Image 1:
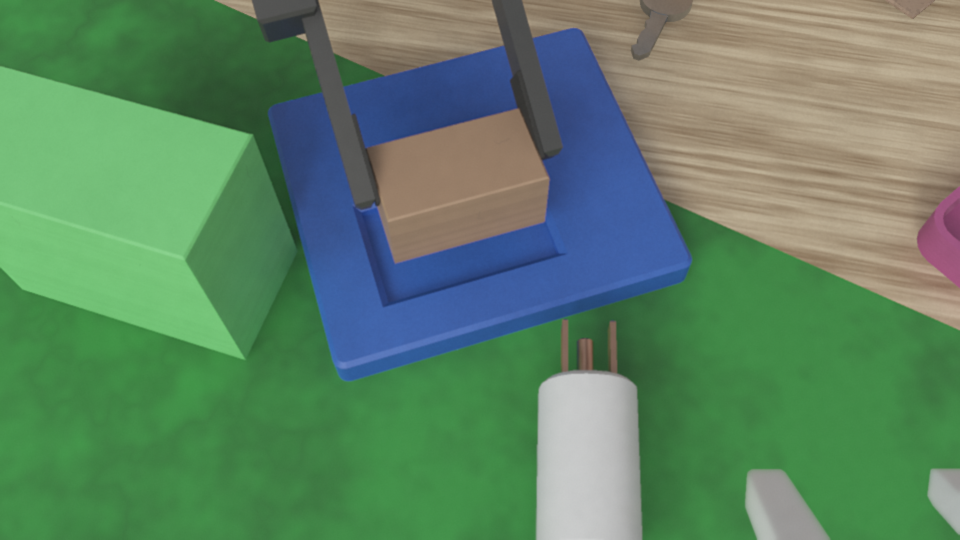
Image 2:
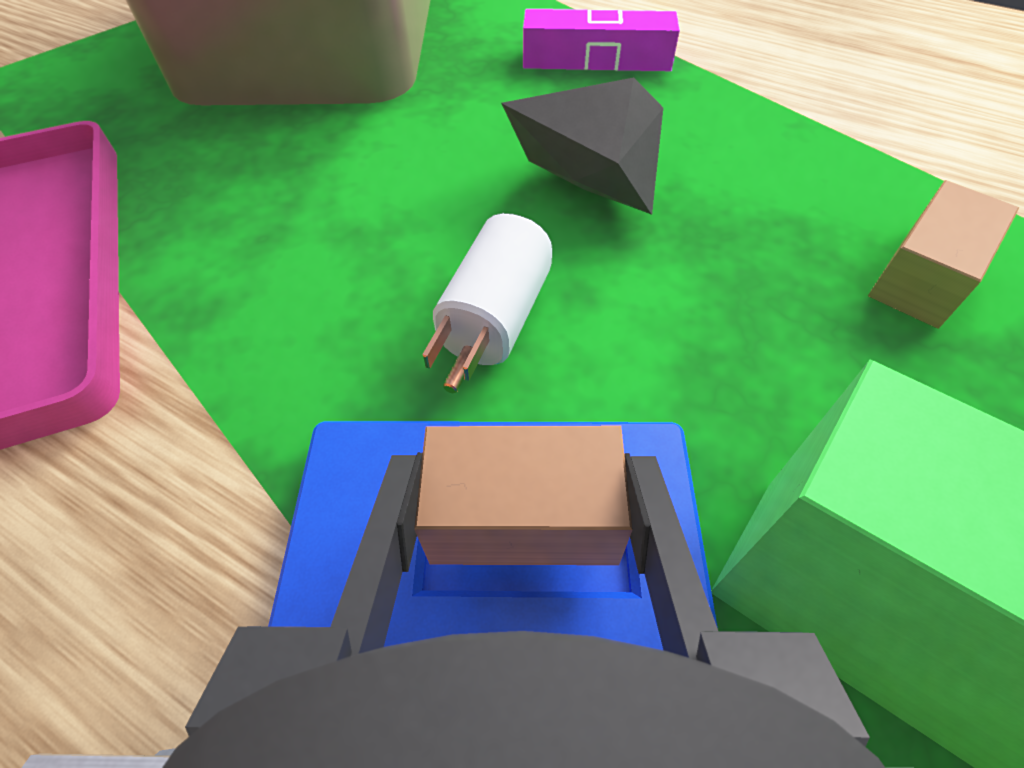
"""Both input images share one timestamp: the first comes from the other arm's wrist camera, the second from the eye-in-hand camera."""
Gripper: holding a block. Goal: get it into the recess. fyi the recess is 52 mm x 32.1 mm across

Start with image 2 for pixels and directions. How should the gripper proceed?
It's lined up and straight, so slide it straight in.
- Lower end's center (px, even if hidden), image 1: (458, 208)
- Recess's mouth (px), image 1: (458, 228)
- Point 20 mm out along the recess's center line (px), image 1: (455, 192)
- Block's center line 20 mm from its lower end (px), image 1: (456, 169)
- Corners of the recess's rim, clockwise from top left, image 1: (360, 208), (523, 163), (559, 250), (387, 299)
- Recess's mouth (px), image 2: (526, 526)
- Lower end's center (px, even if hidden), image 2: (523, 516)
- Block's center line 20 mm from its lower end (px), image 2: (522, 481)
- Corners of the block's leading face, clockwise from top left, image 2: (440, 473), (608, 473), (616, 563), (432, 563)
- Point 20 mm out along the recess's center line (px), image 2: (526, 494)
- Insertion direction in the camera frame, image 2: [0.02, 0.56, 0.83]
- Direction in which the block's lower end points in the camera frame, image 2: [0.03, 0.57, 0.82]
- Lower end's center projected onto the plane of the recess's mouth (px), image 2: (523, 530)
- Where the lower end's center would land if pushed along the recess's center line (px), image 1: (459, 225)
